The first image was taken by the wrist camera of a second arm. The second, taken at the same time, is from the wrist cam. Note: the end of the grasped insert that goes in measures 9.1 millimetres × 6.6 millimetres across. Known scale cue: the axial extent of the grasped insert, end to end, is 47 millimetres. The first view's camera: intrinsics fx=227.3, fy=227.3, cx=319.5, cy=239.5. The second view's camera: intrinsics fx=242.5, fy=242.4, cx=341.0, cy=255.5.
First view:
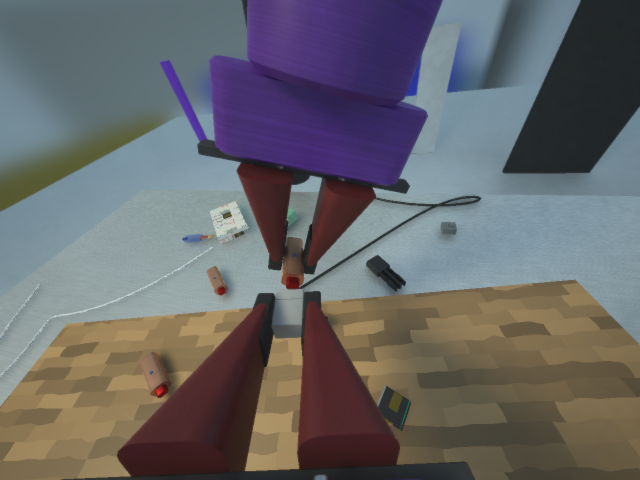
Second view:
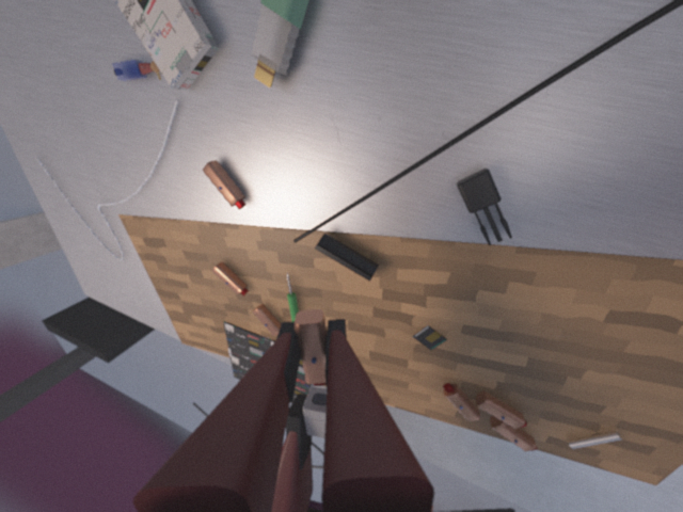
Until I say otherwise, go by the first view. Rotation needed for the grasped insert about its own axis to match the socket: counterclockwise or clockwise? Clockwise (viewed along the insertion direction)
clockwise

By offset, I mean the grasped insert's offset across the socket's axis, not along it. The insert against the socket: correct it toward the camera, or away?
toward the camera

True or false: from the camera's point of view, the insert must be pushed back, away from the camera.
False

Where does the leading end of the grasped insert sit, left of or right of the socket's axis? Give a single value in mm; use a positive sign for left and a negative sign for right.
-0.4

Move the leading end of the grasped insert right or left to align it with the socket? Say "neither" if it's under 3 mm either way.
neither

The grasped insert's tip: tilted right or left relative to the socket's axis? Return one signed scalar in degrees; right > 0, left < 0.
3

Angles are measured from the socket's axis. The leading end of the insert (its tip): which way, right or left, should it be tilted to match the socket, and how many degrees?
Left, 3°

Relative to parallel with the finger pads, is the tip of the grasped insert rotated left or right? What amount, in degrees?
2° right
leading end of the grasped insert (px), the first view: (292,287)
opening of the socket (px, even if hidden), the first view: (291,296)
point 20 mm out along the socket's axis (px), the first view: (293,272)
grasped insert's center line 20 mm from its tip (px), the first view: (293,265)
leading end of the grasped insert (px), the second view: (320,381)
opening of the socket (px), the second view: (320,399)
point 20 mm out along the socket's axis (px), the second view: (317,374)
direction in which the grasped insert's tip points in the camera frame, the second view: [0.09, 0.92, 0.38]
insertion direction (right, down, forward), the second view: [0.05, 0.92, 0.39]
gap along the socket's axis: 10.4 mm
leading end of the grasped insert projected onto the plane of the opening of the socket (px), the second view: (322,393)
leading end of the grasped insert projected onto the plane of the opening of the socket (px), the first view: (291,299)

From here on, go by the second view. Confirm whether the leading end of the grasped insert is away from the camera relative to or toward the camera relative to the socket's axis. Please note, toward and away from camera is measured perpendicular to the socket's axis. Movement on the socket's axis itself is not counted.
away

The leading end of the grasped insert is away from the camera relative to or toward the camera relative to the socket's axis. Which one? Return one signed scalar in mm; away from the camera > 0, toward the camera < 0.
3.4

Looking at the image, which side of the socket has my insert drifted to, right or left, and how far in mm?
Right, 1.3 mm

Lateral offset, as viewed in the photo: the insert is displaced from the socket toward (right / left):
Right
